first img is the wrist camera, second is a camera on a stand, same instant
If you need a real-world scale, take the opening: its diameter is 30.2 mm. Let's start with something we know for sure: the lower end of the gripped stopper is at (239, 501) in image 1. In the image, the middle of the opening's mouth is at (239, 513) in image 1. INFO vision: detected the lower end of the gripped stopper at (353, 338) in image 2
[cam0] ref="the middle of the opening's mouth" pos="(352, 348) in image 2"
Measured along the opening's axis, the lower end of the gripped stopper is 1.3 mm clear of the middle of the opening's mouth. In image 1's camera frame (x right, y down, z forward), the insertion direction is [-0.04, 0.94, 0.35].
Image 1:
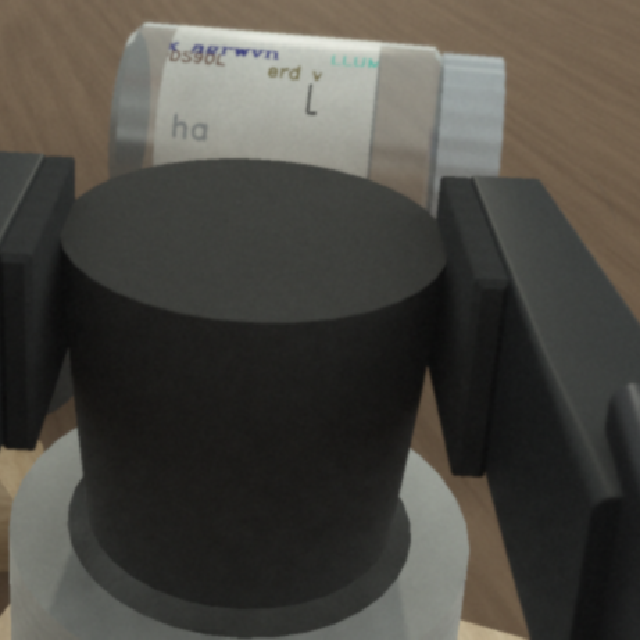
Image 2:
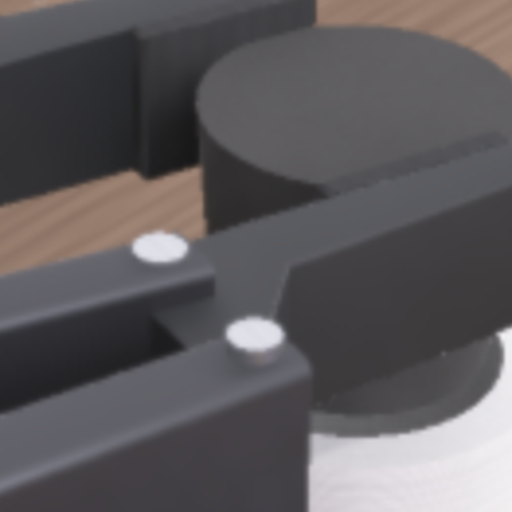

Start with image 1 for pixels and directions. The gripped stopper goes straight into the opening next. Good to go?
Yes. It's lined up and straight, so guide it straight in.
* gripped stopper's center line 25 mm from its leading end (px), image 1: (252, 244)
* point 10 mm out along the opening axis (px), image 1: (244, 416)
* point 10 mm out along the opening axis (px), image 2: (355, 263)
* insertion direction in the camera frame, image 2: [-0.06, 0.80, 0.60]
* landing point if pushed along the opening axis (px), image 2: (352, 348)
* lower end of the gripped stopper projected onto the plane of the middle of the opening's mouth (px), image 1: (239, 513)
